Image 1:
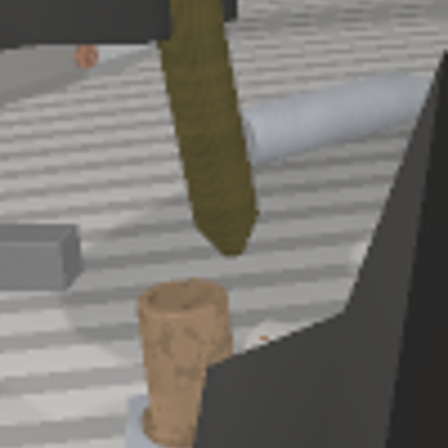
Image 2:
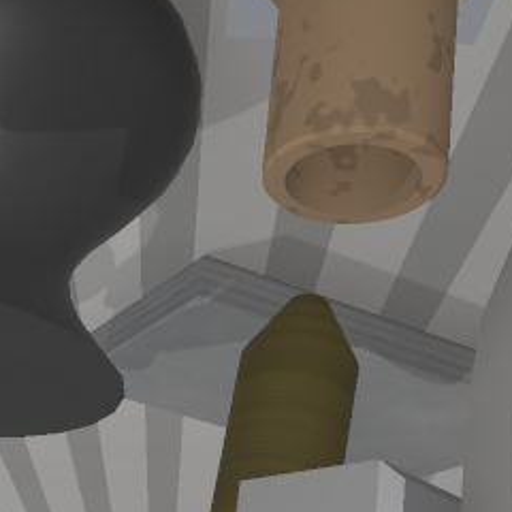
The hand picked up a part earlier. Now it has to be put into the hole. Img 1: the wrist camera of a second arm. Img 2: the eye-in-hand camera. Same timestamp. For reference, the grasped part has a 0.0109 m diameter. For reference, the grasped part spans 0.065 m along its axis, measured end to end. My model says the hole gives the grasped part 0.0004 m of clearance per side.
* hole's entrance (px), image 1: (181, 295)
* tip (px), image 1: (233, 252)
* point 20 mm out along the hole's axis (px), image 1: (168, 184)
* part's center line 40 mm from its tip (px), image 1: (188, 25)
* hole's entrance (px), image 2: (352, 181)
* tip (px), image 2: (309, 303)
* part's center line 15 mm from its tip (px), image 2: (284, 443)
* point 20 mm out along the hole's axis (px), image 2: (335, 390)
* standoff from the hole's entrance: 7.5 mm
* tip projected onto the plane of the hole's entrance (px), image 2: (315, 233)
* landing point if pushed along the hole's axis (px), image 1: (237, 294)

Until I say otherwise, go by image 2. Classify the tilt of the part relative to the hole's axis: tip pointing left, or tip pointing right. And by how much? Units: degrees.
right, 4°

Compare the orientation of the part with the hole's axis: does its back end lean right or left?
left

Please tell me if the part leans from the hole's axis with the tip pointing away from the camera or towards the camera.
away

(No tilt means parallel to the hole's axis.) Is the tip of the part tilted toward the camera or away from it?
away

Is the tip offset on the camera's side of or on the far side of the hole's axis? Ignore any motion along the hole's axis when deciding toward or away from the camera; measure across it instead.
far side

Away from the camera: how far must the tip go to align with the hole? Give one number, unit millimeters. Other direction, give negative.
-9.4
